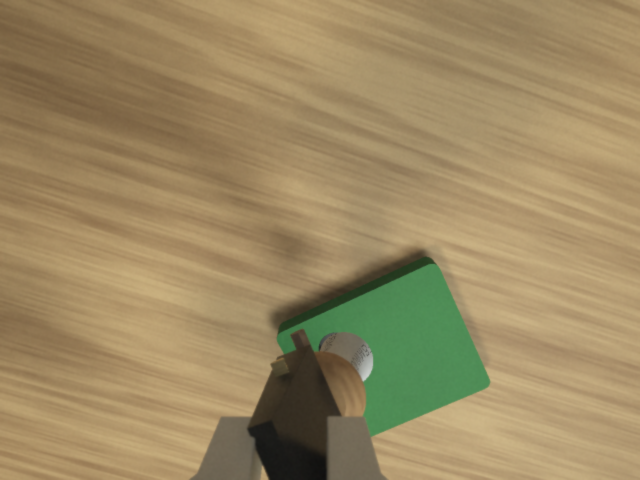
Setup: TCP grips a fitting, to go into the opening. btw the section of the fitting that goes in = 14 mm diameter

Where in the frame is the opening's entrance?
(335, 348)

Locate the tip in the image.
(350, 351)

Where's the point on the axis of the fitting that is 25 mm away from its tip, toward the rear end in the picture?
(333, 378)

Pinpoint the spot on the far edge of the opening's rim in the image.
(337, 363)

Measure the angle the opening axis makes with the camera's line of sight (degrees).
28

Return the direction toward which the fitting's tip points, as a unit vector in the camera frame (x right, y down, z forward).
[0.27, -0.08, 0.96]

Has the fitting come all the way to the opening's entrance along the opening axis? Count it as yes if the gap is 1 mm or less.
No

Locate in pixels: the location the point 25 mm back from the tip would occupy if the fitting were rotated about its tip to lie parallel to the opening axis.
(356, 393)

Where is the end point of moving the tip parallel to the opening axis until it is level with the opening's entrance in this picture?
(345, 315)

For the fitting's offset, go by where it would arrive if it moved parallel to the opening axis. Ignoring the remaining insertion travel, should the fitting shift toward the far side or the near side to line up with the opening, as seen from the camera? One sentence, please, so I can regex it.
It should shift toward the far side.

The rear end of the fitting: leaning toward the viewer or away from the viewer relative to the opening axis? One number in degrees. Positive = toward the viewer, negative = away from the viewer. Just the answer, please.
11

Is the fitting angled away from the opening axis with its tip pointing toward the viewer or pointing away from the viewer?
Away

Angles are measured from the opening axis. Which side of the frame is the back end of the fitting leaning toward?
Left

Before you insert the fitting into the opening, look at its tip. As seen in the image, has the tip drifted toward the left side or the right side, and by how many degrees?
The right side, 15 degrees
